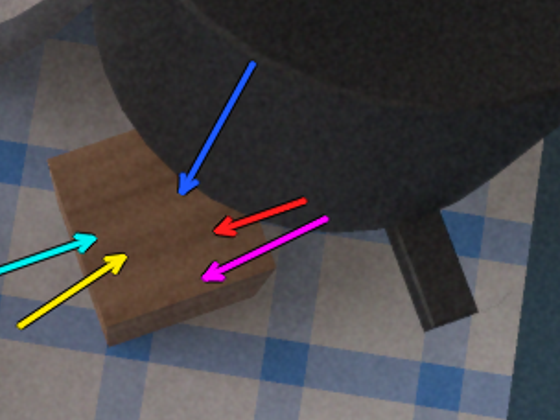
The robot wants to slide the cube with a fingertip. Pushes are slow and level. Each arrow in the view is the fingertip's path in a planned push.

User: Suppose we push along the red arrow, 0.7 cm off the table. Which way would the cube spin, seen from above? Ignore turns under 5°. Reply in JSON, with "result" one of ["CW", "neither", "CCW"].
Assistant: {"result": "neither"}
